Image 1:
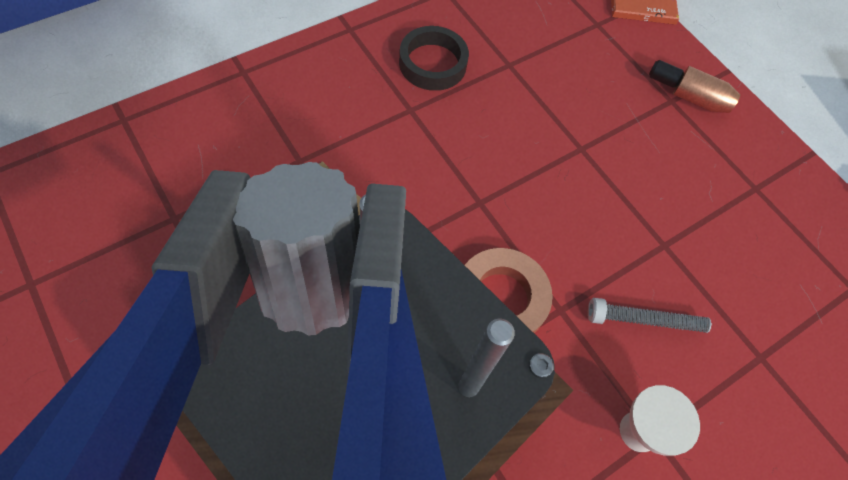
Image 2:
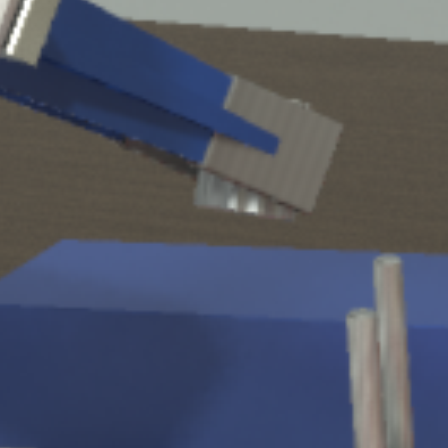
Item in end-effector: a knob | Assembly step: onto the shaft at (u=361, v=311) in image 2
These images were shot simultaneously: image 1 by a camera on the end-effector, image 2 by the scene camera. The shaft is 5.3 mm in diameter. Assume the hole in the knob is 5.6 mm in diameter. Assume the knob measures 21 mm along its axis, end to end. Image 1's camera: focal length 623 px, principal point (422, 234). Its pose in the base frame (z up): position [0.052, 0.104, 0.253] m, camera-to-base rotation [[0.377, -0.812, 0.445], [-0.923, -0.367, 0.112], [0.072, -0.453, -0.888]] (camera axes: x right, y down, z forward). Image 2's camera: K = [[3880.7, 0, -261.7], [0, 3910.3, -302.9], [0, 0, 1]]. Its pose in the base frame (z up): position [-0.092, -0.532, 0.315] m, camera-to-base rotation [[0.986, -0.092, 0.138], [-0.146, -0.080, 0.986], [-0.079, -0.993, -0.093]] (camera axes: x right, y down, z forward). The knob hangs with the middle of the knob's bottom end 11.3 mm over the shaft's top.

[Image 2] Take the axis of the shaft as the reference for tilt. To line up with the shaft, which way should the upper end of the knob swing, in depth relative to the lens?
Toward the lens
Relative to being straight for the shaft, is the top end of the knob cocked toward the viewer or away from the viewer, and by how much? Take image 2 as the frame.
Away from the viewer, 15.4°
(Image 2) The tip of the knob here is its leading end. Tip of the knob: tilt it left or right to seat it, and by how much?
Right by 11.5°
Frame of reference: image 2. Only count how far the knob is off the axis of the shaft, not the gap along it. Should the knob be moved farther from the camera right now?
No
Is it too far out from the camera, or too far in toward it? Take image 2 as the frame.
Too far out from the camera, 28 mm.
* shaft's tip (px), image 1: (501, 330)
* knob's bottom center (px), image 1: (313, 291)
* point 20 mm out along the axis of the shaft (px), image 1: (524, 291)
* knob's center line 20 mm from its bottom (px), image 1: (294, 203)
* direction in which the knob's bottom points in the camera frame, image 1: [0.01, 0.71, 0.70]
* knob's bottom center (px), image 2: (244, 212)
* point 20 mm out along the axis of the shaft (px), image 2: (354, 195)
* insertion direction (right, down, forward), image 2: [0.08, 0.99, 0.09]
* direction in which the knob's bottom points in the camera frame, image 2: [-0.16, 0.98, -0.14]
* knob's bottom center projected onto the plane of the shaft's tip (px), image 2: (248, 275)
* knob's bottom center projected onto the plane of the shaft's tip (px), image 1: (318, 314)
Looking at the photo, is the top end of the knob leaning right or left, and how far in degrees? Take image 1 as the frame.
Left, 7.4°
